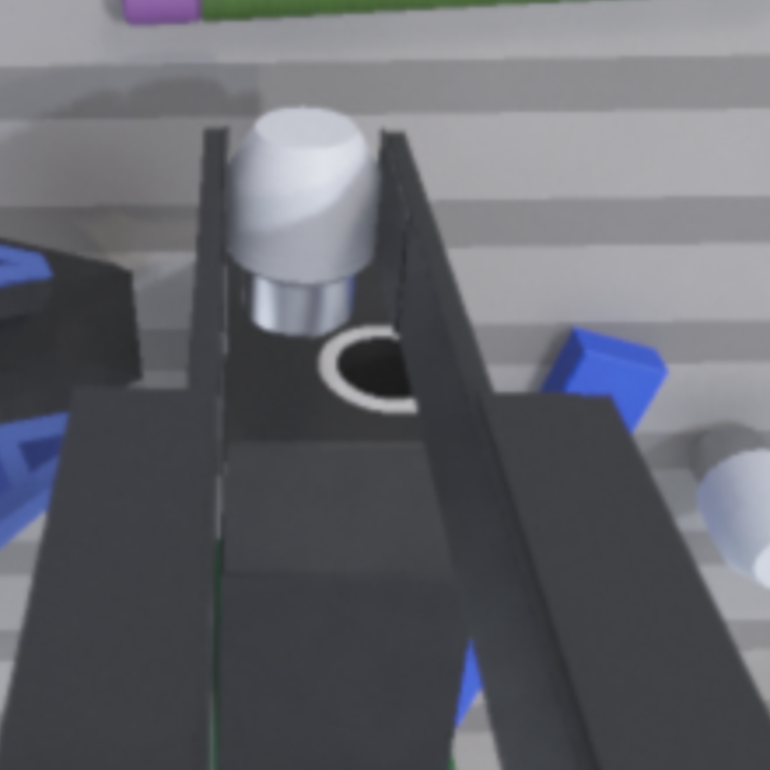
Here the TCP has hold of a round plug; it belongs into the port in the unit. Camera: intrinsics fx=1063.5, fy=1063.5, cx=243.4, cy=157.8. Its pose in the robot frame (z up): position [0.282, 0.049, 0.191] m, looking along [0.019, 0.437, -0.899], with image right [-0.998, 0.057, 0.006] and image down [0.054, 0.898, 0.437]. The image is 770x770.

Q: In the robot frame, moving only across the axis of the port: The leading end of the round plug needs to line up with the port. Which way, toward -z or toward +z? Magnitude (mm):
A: -z, 3.6 mm
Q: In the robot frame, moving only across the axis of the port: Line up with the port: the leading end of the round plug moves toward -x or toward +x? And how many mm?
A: -x, 16.5 mm
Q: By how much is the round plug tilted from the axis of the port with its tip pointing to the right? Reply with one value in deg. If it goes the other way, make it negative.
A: 0
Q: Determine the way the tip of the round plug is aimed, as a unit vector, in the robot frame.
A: [0.08, 1.00, 0.00]
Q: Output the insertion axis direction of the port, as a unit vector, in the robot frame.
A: [0.08, 1.00, 0.00]
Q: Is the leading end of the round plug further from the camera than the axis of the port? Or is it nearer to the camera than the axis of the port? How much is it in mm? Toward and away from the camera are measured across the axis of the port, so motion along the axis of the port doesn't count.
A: nearer, 5.8 mm
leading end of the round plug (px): [296, 316]
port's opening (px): [388, 367]
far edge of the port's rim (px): [388, 336]
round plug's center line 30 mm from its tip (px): [305, 151]
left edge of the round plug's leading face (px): [258, 312]
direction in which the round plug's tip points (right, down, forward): [-0.02, 0.90, 0.44]
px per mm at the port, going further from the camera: 3.5
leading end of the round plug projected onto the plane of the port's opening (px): [293, 378]
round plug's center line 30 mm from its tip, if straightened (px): [305, 151]
